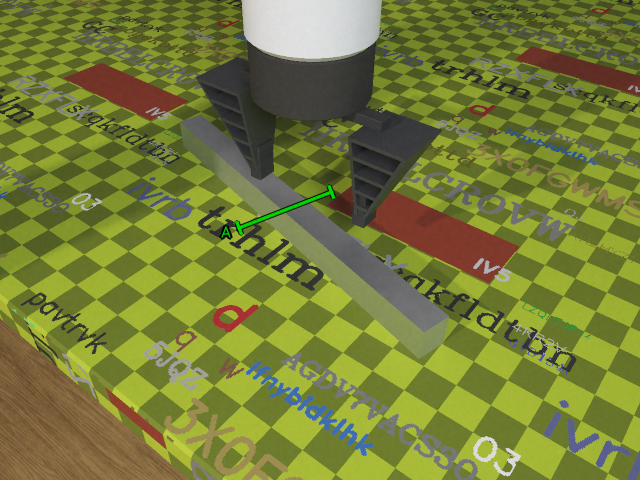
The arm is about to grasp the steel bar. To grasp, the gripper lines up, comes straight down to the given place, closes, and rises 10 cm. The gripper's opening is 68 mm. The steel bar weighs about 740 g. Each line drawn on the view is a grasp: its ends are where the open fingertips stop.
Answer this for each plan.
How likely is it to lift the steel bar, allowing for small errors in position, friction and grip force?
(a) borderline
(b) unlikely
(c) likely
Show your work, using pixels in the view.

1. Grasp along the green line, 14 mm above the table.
Open fingertips: [239, 227] and [331, 192]
Way in: clear.
The fingers overlap it by 6 mm from their tips.
Width at the pads: 18 mm
Once gripped, the pads press on it head-on.
Weight: about 740 g
Center of mass: [289, 213], 0 mm horizontally from the middle of where it's gripped
The pads can hold that.
Answer: c
